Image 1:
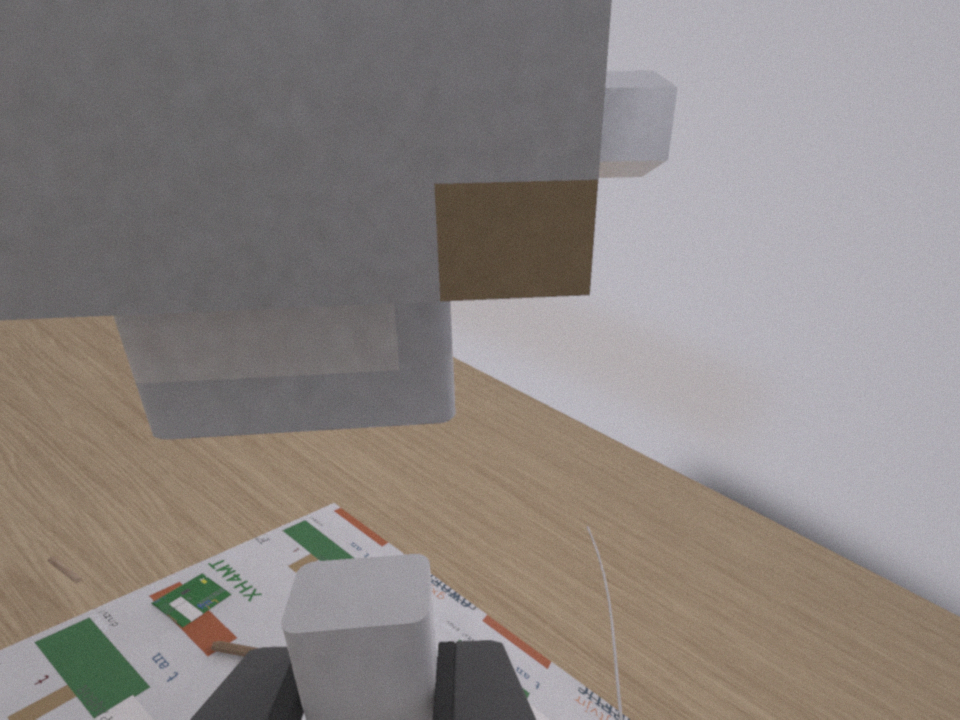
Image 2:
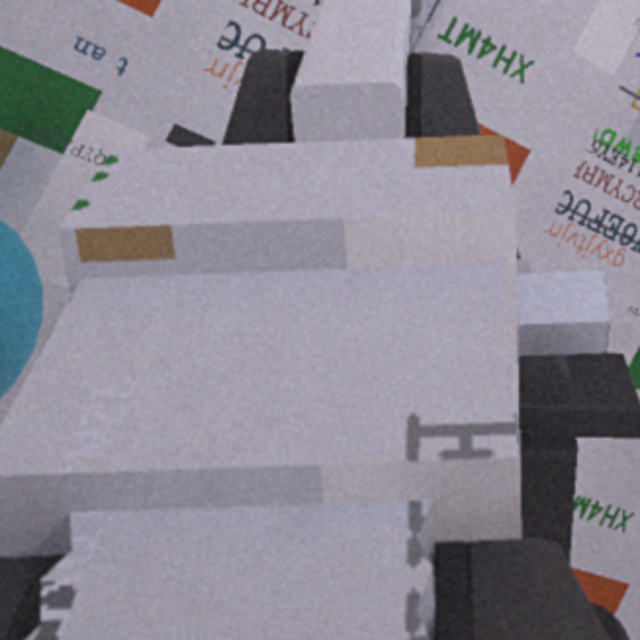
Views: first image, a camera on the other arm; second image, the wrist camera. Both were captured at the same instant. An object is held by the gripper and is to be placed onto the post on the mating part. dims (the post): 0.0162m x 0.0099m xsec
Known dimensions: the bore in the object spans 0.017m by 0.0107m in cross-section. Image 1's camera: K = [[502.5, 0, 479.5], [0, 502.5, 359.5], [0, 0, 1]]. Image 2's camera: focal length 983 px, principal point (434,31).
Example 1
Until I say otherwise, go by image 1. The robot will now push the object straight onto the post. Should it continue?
Yes. It's lined up and straight, so push it straight on.
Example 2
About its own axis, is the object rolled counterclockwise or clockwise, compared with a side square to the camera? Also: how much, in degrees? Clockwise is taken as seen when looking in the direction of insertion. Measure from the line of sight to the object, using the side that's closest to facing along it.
clockwise, 14 degrees
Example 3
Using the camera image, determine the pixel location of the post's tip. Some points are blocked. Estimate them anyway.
(360,590)
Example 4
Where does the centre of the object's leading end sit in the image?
(326,383)
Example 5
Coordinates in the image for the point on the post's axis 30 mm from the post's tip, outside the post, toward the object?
(323,354)
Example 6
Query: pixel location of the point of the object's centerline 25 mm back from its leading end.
(278,83)
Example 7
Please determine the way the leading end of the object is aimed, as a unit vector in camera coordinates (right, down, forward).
[0.02, 0.91, 0.41]
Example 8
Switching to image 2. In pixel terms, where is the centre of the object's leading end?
(329,208)
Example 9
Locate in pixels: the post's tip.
(347,115)
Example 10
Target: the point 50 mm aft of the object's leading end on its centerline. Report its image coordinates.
(262,556)
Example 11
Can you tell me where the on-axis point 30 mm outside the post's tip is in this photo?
(328,221)
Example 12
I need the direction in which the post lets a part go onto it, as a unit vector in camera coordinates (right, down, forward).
[-0.01, -0.33, 0.94]
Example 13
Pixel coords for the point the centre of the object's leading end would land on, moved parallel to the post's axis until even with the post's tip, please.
(347,115)
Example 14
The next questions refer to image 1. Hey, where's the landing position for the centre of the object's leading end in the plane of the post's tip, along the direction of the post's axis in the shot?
(359,590)
